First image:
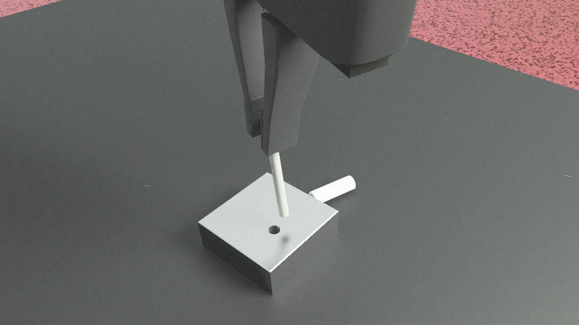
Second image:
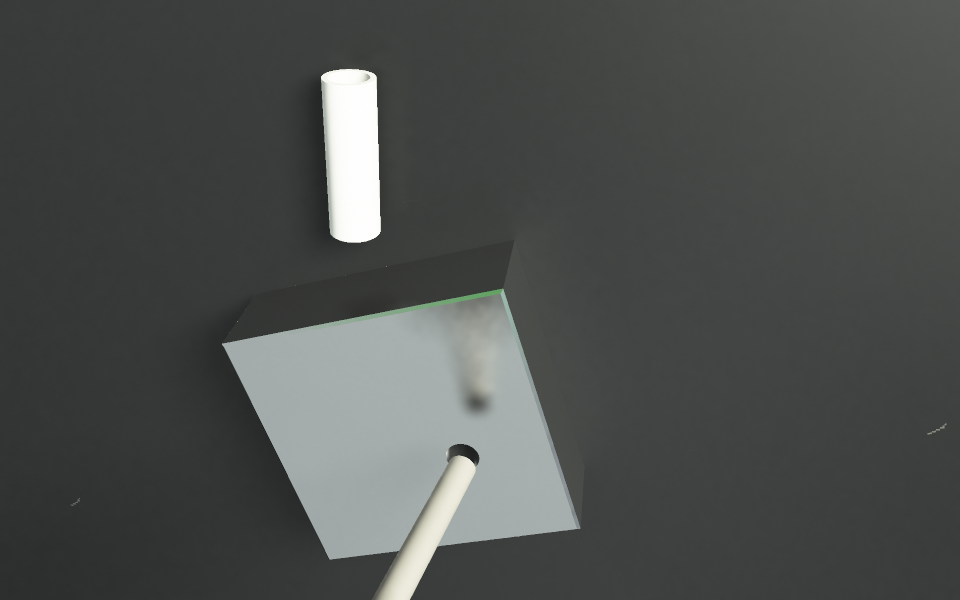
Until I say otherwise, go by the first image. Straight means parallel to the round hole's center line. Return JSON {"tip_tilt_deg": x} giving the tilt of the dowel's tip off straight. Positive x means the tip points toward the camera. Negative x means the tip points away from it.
{"tip_tilt_deg": 9.7}
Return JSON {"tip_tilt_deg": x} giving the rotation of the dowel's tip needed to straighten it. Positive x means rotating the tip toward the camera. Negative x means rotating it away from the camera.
{"tip_tilt_deg": -9.7}
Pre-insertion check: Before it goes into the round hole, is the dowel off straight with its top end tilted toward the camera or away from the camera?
Its top end is tilted 9.7° away from the camera.
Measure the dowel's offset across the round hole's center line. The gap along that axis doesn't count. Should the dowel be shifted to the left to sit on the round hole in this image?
Yes
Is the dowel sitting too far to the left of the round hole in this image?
No
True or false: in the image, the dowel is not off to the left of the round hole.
True
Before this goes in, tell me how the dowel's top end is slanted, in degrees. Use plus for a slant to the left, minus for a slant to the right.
+4.6°
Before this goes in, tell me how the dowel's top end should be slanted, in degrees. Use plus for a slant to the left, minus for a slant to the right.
-4.6°
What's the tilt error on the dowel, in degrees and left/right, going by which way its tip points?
4.6° right
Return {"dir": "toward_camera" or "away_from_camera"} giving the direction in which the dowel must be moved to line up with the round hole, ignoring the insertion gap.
{"dir": "toward_camera"}
